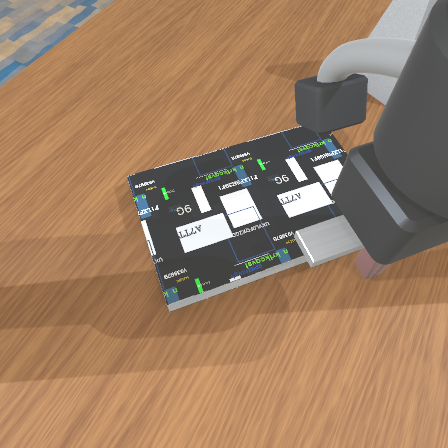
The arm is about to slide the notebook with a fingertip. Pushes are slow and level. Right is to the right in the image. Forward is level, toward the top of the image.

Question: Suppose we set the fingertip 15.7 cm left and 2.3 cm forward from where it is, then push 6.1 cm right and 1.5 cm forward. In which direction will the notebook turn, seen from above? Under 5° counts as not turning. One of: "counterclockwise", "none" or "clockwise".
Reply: none
